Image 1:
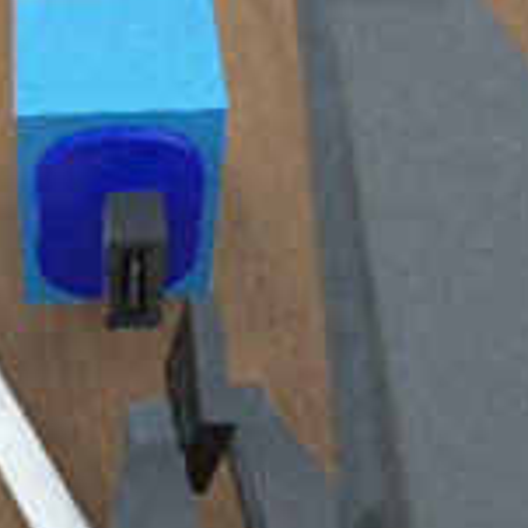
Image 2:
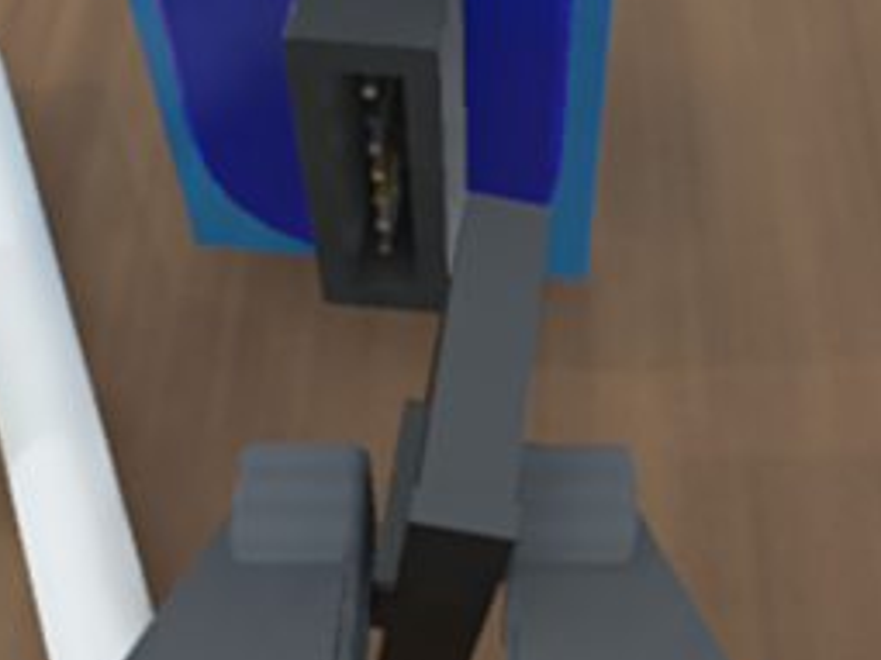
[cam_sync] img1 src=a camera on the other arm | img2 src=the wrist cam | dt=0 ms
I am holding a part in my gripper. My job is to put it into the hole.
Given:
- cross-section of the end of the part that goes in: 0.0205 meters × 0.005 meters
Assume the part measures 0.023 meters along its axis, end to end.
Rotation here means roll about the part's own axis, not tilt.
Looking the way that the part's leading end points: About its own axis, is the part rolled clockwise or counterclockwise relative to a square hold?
Clockwise
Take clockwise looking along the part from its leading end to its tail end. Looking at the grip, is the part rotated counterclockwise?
Yes
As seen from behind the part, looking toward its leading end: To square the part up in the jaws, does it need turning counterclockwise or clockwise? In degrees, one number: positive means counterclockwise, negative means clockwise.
9
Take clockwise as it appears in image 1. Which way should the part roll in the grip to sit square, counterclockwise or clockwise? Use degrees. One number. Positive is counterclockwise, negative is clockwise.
9
